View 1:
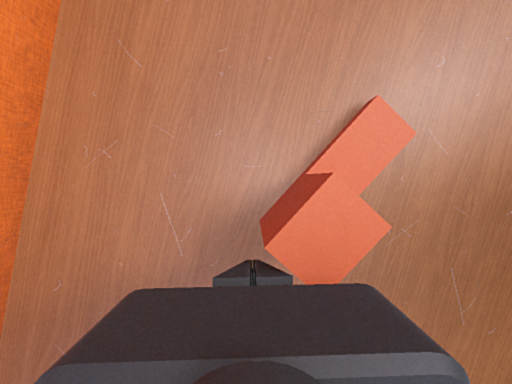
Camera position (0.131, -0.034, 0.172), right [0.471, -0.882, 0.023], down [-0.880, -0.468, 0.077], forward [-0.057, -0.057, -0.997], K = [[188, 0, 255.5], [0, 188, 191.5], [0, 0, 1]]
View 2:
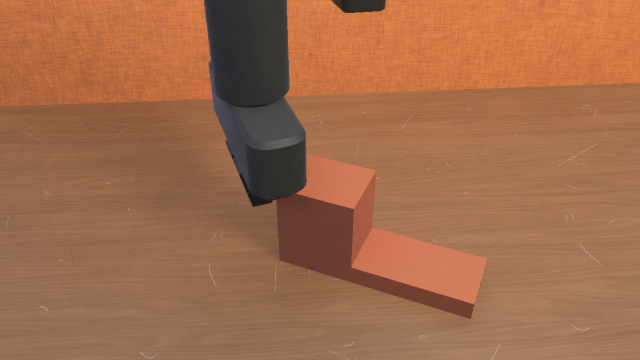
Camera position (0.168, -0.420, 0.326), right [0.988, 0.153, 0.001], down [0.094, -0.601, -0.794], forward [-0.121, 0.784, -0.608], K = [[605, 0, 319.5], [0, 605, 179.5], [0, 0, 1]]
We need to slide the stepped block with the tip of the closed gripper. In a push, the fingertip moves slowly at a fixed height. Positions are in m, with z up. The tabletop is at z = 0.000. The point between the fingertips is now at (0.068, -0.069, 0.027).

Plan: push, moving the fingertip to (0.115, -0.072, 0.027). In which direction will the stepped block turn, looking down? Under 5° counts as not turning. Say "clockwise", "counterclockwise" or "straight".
clockwise

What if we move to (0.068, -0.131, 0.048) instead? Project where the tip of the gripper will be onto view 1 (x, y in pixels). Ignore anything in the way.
(329, 321)

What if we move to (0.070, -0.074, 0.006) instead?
(259, 258)

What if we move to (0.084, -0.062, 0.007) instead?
(254, 238)

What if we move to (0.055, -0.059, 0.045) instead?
(232, 289)

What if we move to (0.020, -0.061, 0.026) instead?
(217, 313)

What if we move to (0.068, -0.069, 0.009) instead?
(252, 259)

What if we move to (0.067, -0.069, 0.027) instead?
(252, 269)
